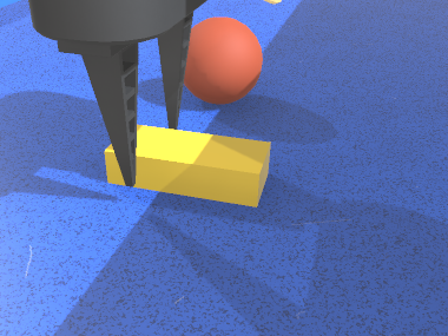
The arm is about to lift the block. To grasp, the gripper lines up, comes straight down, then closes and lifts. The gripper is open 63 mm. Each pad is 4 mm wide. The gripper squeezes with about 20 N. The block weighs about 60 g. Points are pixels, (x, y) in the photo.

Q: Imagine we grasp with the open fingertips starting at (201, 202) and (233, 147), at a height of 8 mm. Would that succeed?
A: Yes.
